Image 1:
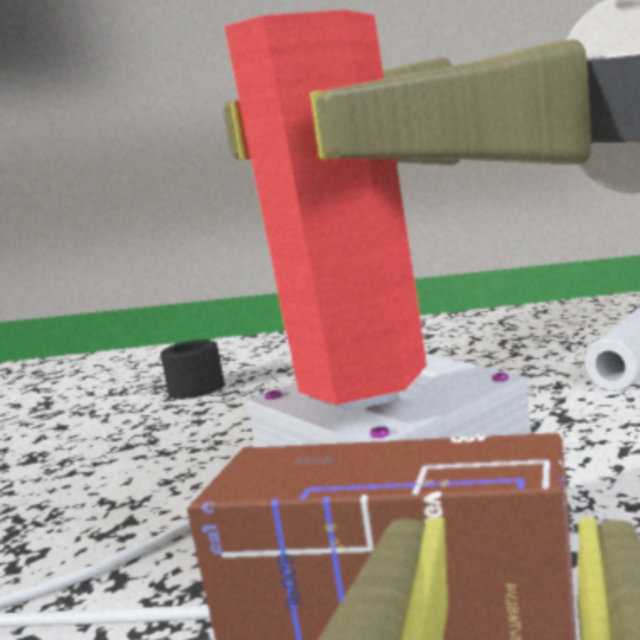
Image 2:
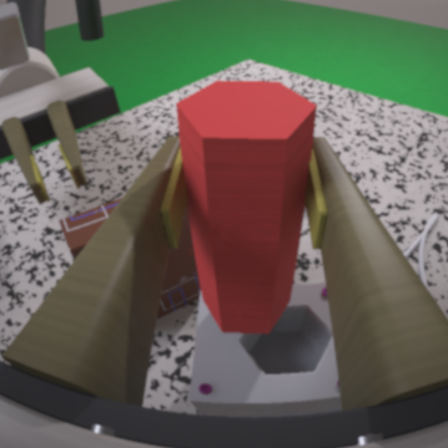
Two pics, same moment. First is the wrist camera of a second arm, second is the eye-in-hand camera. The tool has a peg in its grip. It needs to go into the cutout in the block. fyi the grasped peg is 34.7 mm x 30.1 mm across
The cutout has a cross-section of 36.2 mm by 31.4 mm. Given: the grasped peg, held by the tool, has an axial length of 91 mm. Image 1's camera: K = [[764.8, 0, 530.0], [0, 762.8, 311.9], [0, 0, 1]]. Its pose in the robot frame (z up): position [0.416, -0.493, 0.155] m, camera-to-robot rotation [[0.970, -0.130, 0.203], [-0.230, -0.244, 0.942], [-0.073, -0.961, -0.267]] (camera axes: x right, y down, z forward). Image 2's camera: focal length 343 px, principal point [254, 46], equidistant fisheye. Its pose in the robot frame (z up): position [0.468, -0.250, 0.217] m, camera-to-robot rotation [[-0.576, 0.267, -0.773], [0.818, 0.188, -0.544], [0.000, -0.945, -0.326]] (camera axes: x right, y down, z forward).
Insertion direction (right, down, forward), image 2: [0.00, 0.95, 0.33]
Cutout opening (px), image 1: [373, 384]
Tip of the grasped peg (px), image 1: [364, 378]
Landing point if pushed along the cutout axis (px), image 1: [368, 411]
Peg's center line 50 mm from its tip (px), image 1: [332, 194]
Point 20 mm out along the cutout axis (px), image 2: [291, 320]
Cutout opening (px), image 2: [287, 339]
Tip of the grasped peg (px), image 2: [246, 301]
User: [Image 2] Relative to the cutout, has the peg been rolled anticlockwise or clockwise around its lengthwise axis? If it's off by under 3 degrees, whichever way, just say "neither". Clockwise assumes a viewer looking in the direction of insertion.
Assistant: neither
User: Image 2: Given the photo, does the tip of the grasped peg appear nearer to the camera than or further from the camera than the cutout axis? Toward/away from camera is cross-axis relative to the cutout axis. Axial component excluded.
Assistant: Further
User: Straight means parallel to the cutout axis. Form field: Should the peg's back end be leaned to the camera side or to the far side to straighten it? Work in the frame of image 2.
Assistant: The back end should be leaned 2° to the camera side.
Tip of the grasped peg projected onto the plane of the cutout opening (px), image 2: [246, 311]
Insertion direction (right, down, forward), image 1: [0.07, 0.96, 0.27]
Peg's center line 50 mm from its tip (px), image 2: [246, 223]
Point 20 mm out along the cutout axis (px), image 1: [365, 321]
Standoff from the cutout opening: 10 mm
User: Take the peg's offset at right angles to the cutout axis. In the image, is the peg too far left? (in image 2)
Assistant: Yes
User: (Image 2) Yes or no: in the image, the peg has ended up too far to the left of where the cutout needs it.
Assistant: Yes
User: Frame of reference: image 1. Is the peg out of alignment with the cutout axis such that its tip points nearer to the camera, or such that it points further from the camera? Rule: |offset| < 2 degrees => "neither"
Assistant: neither
